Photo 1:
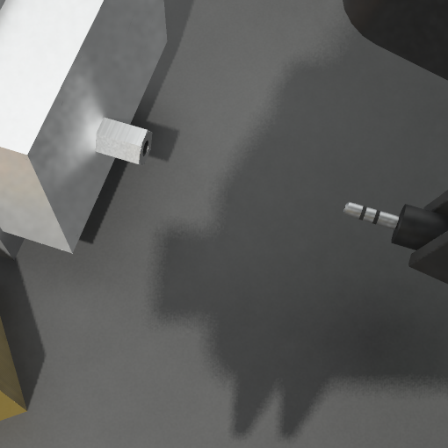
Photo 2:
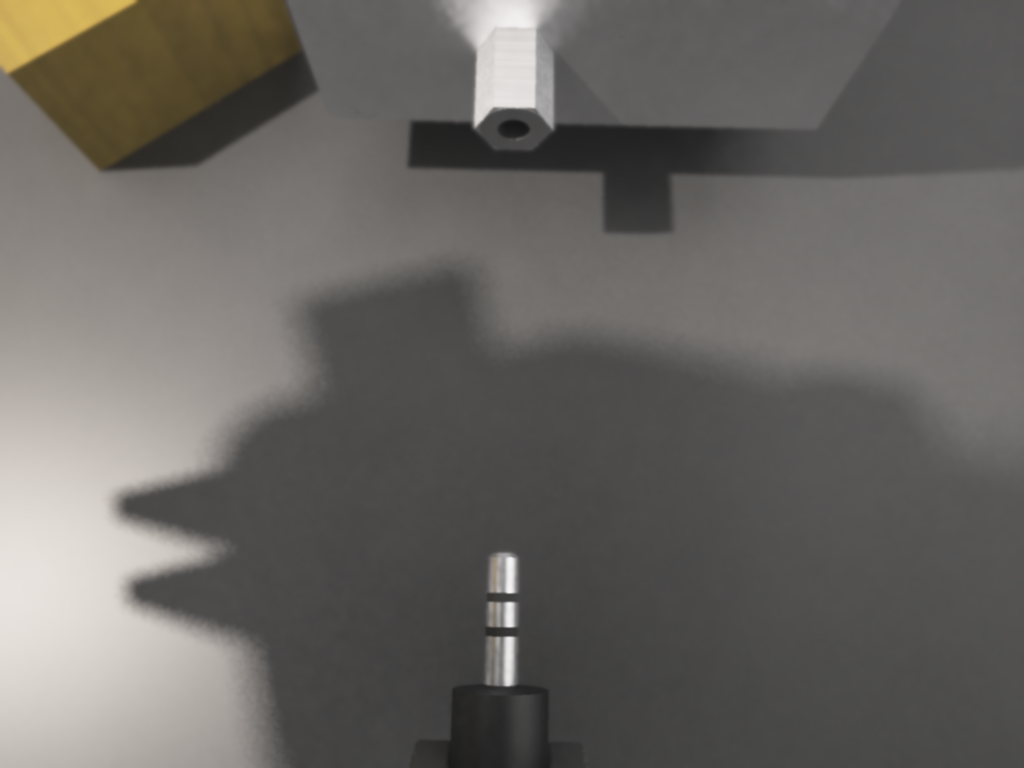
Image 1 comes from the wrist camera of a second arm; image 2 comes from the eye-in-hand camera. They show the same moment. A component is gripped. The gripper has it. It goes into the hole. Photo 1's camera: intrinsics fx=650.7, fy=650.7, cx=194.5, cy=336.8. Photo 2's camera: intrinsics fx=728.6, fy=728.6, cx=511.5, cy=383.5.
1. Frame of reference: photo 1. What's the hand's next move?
It's lined up and straight, so slide it straight in.
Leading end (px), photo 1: (344, 207)
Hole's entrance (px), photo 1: (145, 148)
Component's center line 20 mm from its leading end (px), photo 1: (421, 230)
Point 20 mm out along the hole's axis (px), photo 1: (216, 169)
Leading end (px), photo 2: (503, 553)
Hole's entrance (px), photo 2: (513, 129)
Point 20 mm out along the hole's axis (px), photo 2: (510, 267)
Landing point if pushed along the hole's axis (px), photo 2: (512, 130)
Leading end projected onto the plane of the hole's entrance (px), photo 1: (145, 149)
